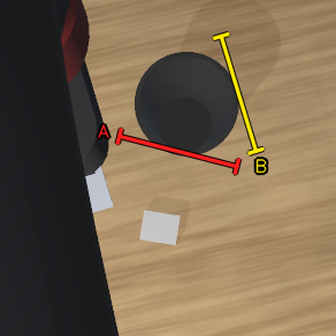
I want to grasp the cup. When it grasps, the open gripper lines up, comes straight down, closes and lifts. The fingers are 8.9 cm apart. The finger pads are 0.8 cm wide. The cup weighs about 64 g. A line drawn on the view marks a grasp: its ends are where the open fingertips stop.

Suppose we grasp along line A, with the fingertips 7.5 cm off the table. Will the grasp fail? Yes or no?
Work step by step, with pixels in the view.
Open fingertips: (119, 136) and (236, 166)
Way in: clear.
The fingers overlap it by 2.0 cm from their tips.
They meet a corner or a slope.
That's too steep for friction to hold.
Answer: Yes
